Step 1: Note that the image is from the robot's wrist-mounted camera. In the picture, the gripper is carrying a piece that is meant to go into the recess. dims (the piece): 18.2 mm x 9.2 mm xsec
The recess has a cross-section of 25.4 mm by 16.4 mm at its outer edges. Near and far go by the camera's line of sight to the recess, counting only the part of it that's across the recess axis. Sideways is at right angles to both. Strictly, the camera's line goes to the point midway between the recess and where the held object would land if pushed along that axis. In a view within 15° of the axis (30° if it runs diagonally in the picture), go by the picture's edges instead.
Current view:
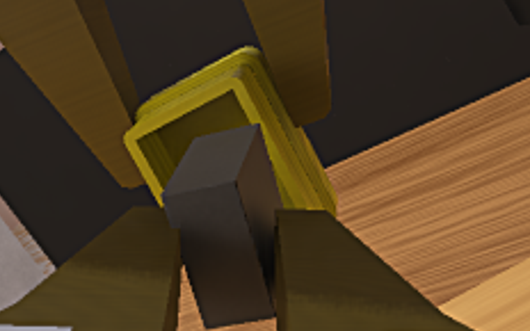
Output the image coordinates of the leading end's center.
(245, 191)
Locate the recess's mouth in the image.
(224, 190)
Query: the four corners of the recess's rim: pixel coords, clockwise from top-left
(134, 140), (232, 88), (313, 241), (216, 286)
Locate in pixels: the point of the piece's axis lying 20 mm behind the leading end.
(221, 254)
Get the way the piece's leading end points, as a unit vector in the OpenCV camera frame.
[0.20, -0.41, 0.89]
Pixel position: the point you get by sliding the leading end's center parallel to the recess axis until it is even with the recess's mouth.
(251, 175)
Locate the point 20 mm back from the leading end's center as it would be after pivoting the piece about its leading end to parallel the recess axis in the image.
(227, 236)
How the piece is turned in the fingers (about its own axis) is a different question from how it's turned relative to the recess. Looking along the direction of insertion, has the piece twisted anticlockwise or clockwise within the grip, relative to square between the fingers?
anticlockwise
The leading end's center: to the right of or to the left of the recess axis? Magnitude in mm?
Right, 2.8 mm
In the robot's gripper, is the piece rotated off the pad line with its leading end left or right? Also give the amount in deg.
Right, 9 degrees
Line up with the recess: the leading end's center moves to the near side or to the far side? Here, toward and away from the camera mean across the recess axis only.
Far side
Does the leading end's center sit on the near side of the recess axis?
Yes
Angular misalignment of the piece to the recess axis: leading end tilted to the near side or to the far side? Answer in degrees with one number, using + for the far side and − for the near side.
-7
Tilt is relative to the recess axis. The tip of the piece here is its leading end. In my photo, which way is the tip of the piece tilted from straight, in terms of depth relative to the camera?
Toward the camera
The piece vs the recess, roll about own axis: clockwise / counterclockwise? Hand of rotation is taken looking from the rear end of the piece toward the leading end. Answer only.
Clockwise
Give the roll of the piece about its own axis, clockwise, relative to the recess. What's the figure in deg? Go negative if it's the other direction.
13
